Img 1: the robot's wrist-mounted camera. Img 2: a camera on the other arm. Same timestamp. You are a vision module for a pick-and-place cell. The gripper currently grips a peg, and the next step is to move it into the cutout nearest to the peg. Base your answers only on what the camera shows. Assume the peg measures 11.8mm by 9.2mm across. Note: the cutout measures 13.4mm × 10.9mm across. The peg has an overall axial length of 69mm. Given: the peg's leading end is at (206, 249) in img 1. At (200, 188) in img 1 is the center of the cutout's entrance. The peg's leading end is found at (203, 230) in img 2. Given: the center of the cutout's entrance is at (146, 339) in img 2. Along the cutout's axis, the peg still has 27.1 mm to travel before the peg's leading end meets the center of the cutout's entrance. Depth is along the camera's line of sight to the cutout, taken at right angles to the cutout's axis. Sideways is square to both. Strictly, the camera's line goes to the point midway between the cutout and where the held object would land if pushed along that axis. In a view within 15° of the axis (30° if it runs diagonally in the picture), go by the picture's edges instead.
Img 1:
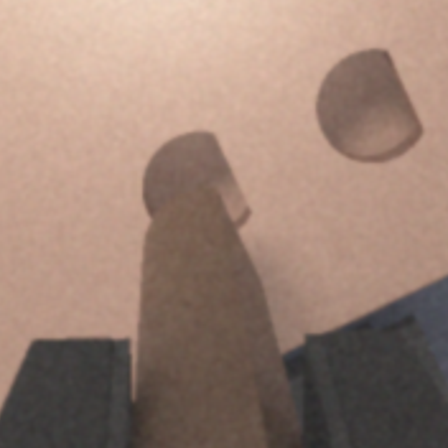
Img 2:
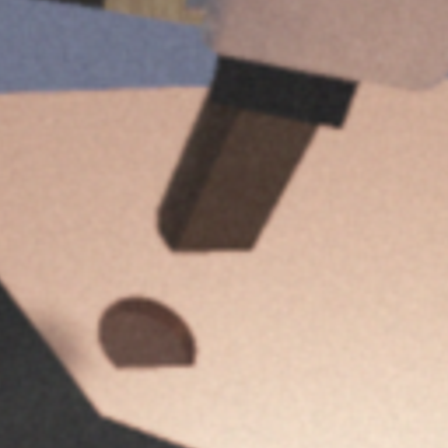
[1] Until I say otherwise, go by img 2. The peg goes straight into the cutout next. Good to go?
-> Yes. It's lined up and straight, so slide it straight in.
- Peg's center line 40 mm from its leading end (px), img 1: (230, 439)
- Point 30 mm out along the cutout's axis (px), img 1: (210, 264)
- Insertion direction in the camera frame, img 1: [-0.07, -0.12, 0.99]
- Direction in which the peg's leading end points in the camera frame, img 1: [-0.07, -0.12, 0.99]
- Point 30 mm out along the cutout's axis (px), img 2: (205, 216)
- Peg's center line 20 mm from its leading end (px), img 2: (252, 129)
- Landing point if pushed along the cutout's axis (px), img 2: (150, 339)
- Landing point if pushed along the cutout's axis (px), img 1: (198, 184)
